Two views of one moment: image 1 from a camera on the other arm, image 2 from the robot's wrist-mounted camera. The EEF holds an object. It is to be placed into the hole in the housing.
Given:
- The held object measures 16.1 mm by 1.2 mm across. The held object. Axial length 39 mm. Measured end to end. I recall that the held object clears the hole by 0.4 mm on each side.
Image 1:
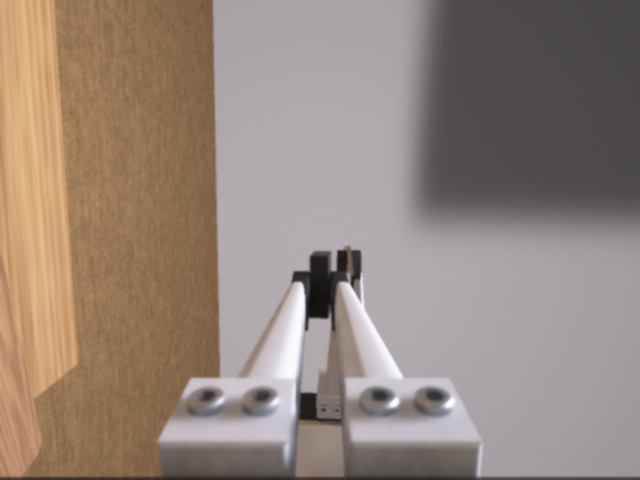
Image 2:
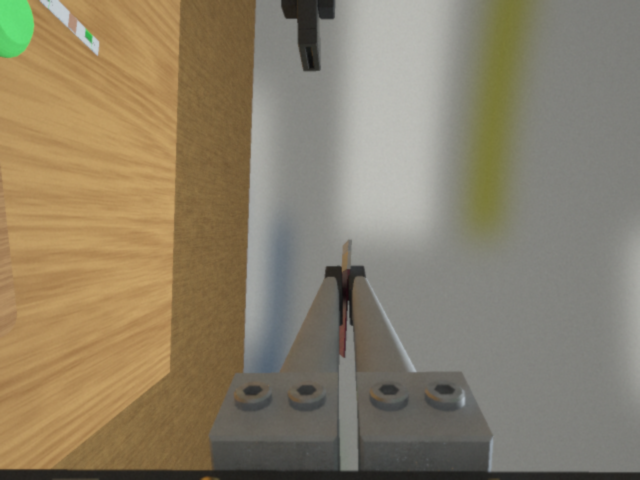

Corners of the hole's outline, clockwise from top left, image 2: (305, 47), (310, 47), (314, 68), (309, 69)
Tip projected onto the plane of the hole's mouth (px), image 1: (353, 275)
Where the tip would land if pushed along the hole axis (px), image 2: (343, 59)
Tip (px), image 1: (351, 260)
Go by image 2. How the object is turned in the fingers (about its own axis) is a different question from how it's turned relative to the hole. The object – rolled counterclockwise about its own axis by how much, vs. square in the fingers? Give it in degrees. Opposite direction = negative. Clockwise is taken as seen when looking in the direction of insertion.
-7
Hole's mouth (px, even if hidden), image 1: (322, 278)
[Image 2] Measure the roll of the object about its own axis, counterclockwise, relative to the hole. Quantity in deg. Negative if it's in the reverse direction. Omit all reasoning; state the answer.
-7
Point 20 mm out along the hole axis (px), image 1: (324, 272)
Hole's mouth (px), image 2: (309, 58)
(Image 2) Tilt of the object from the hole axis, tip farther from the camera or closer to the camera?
Farther
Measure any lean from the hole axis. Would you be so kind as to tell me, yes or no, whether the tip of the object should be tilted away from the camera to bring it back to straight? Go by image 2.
No
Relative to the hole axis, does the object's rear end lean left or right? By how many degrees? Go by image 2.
Left, 4°
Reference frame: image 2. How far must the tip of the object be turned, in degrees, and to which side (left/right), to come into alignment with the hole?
4 degrees, left
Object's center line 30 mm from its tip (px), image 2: (342, 328)
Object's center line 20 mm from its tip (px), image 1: (348, 259)
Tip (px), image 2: (347, 242)
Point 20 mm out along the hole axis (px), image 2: (310, 111)
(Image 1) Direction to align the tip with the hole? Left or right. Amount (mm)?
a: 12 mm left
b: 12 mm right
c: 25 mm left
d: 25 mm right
a
